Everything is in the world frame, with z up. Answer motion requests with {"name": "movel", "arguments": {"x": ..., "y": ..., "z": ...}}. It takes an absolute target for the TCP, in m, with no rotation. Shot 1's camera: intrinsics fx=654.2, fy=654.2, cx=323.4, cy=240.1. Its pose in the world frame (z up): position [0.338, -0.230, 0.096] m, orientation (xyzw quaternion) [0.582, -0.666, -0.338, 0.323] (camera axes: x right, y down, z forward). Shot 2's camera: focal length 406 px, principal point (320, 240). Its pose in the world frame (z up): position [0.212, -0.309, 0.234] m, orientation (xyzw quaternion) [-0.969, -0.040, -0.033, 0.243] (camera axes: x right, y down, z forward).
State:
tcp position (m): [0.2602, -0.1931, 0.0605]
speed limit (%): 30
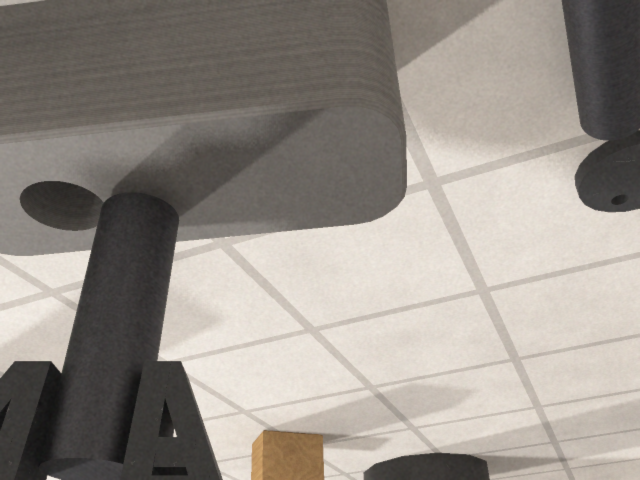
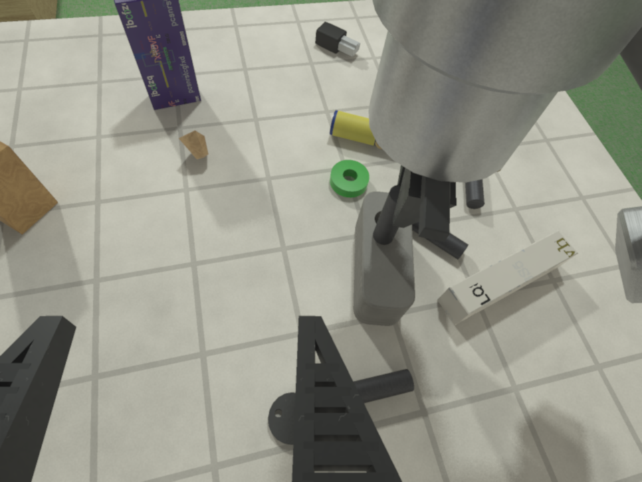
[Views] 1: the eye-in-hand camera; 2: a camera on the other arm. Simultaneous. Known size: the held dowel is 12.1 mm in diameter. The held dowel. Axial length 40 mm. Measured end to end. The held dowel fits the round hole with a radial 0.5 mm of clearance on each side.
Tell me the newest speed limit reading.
30%

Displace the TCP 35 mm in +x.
{"name": "movel", "arguments": {"x": 0.2952, "y": -0.1931, "z": 0.0605}}
